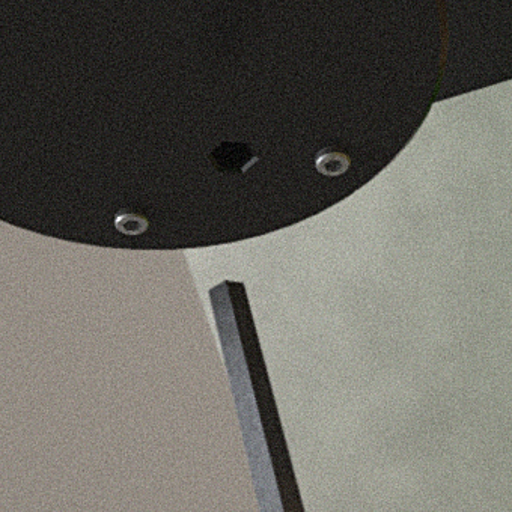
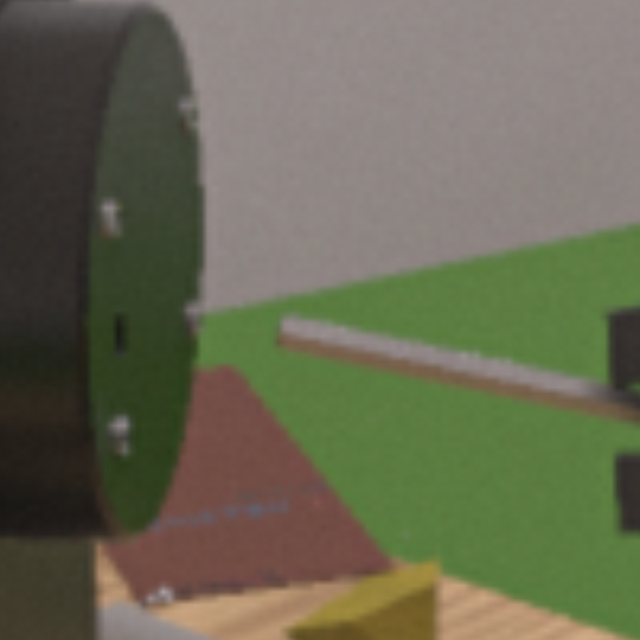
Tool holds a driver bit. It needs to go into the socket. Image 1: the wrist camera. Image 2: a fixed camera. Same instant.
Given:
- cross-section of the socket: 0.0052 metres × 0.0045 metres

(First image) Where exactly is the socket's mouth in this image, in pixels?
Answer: [232, 157]
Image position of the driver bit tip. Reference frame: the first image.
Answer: [226, 291]
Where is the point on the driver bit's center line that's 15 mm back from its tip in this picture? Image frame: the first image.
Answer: [256, 408]
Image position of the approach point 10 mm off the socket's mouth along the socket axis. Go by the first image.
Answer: [235, 224]
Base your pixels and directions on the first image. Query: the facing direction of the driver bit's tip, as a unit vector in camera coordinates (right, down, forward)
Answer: [-0.27, -0.68, 0.69]
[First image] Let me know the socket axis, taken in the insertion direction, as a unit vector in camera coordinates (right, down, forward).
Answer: [-0.10, -0.74, 0.66]
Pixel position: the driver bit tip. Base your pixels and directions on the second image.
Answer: [280, 331]
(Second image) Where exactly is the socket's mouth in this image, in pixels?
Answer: [120, 335]
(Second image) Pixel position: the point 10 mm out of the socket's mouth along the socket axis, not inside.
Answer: [204, 339]
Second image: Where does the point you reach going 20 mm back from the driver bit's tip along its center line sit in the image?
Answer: [448, 367]
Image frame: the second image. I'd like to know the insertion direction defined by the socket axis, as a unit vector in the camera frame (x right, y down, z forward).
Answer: [-0.99, -0.03, 0.13]
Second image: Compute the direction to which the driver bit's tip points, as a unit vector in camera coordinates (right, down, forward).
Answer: [-0.98, -0.21, 0.07]
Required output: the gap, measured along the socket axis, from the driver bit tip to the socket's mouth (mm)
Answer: 19
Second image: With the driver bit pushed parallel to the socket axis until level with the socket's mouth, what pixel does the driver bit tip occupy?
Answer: [120, 325]
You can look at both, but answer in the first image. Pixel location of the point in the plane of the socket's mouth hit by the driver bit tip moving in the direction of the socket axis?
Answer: [222, 159]
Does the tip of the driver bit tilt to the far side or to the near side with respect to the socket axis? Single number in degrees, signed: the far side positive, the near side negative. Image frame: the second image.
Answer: -4
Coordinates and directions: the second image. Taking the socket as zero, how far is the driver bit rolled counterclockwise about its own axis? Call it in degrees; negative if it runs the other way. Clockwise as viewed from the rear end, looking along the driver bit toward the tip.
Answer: -19
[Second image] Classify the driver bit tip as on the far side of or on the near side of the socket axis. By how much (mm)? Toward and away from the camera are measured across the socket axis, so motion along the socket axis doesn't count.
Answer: 0 mm
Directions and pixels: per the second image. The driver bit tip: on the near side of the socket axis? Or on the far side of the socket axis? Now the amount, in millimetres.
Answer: 0 mm
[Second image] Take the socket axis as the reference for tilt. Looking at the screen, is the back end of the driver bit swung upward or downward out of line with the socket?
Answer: downward
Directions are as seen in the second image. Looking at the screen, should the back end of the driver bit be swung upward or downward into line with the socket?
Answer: upward
